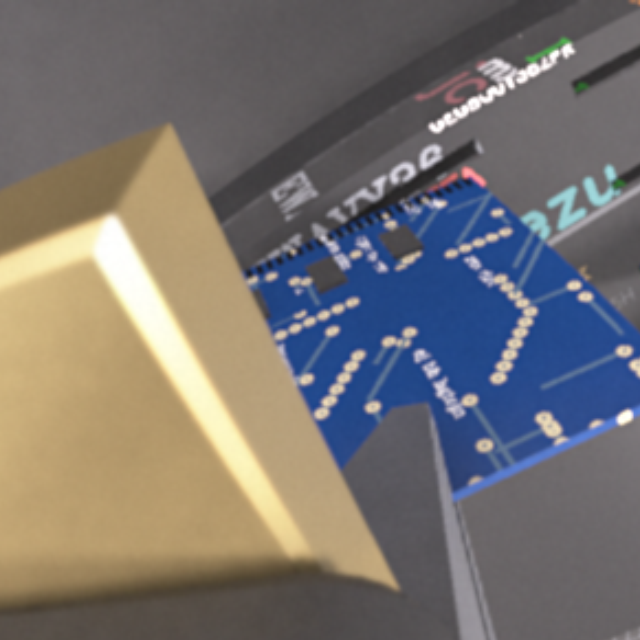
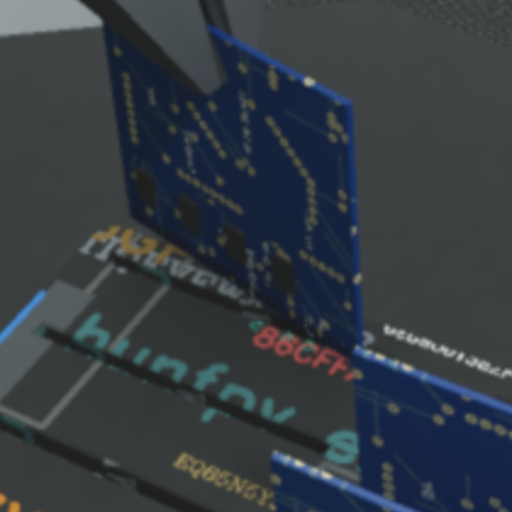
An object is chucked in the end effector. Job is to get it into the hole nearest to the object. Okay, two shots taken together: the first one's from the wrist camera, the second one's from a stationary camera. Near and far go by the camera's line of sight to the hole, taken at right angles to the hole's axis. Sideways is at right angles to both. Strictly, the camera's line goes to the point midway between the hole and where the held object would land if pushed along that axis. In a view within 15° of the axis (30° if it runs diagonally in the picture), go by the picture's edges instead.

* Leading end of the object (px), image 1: (302, 247)
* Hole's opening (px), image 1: (321, 249)
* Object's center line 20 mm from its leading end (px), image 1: (331, 298)
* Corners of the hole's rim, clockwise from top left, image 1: (169, 352), (473, 140), (480, 153), (179, 362)
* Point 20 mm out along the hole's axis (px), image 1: (350, 299)
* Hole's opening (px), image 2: (243, 306)
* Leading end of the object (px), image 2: (241, 286)
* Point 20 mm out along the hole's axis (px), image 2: (235, 239)
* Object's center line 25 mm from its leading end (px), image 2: (232, 201)
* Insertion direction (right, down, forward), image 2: [0.15, 0.75, 0.64]
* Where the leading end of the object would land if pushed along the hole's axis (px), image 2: (241, 292)
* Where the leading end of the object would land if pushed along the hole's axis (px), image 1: (300, 243)
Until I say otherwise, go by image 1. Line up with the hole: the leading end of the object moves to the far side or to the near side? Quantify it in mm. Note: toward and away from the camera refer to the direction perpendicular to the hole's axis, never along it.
3.3 mm to the far side
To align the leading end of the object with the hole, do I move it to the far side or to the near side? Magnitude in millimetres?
3.3 mm to the far side
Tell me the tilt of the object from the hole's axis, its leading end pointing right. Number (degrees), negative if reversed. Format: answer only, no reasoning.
0
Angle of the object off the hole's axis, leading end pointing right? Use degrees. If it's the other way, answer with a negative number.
0
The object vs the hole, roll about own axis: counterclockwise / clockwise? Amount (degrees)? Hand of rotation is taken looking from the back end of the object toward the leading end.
13° clockwise
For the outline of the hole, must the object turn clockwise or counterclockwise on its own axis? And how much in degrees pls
13° counterclockwise
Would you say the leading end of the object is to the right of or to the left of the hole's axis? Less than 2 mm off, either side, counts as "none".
Left
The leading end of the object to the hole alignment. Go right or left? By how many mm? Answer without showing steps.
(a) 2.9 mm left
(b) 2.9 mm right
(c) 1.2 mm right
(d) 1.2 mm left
b
